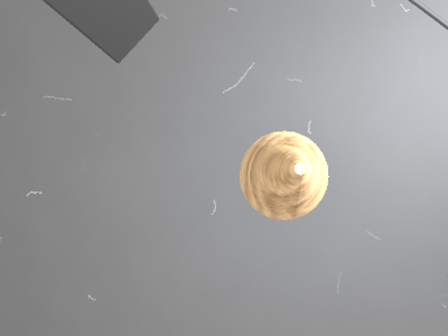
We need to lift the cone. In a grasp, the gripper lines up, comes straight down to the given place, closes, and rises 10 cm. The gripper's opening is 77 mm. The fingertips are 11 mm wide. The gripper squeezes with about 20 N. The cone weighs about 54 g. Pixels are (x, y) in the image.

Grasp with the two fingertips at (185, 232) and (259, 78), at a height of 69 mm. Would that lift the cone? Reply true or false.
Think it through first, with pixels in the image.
Way in: clear.
Between the pads: nothing. They close 17 mm to the side of it.
Answer: false
